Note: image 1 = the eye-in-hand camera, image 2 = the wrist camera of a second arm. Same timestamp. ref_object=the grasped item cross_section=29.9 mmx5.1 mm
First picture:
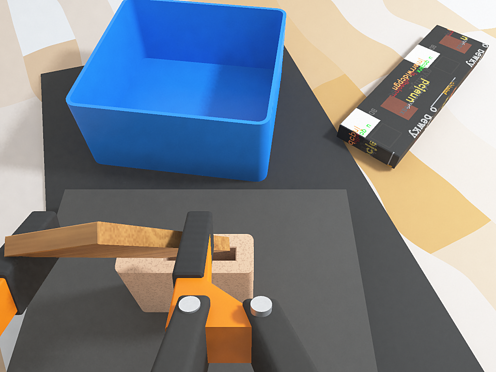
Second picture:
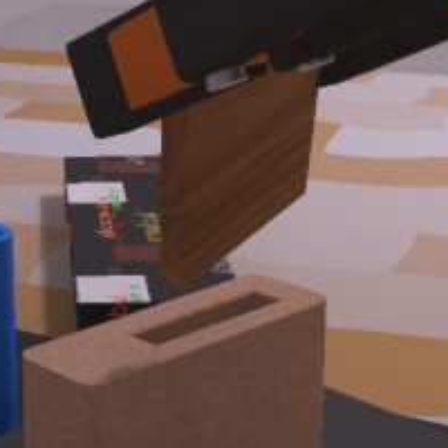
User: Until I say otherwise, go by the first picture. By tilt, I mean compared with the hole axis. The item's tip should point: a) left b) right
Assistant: a

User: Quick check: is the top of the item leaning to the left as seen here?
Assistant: Yes.

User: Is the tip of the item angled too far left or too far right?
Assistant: Too far right

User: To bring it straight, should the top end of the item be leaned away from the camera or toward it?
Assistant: Lean it 18 degrees away from the camera.

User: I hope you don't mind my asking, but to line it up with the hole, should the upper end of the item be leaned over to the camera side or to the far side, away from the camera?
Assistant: Far side

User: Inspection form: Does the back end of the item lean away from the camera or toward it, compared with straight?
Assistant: The back end leans 18° toward the camera.

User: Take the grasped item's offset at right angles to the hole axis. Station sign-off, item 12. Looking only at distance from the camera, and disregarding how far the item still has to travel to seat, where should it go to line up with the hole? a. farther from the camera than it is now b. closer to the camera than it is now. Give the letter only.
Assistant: a

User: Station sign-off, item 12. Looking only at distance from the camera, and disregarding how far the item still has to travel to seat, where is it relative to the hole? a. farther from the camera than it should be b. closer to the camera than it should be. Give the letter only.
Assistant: b

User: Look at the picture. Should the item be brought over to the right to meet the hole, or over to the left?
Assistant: right

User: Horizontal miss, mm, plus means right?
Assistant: -1.2 mm
